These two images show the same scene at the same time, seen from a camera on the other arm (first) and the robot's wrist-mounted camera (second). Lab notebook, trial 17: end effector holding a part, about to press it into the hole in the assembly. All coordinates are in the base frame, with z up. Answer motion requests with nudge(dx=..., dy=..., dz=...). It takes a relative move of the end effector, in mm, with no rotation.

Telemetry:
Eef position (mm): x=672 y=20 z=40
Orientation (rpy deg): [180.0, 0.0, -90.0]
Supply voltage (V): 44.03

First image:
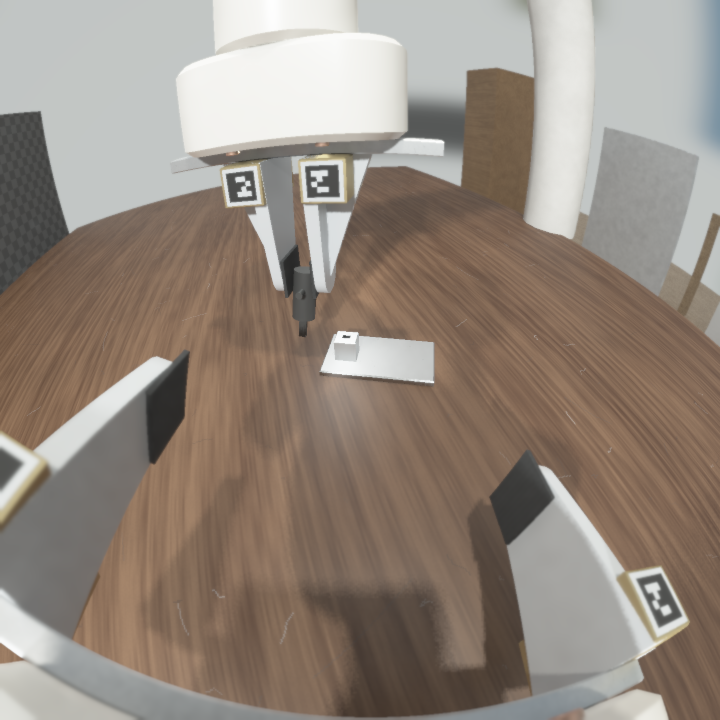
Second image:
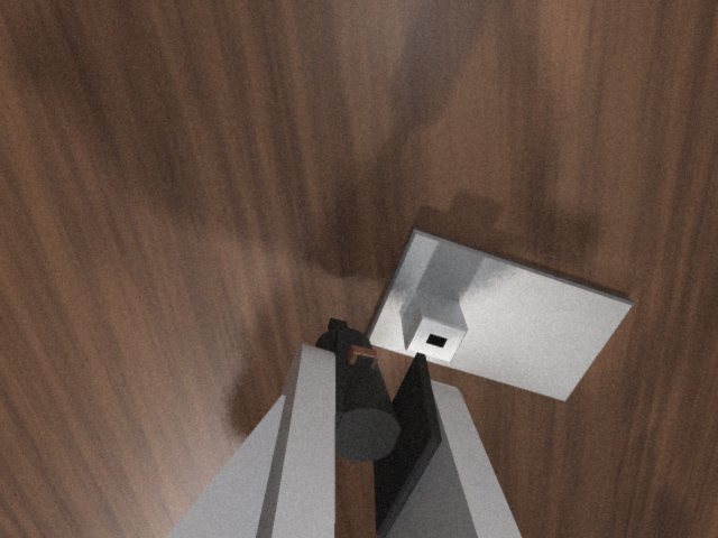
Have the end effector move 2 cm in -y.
nudge(dx=0, dy=-20, dz=0)
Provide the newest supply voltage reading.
44.03 V
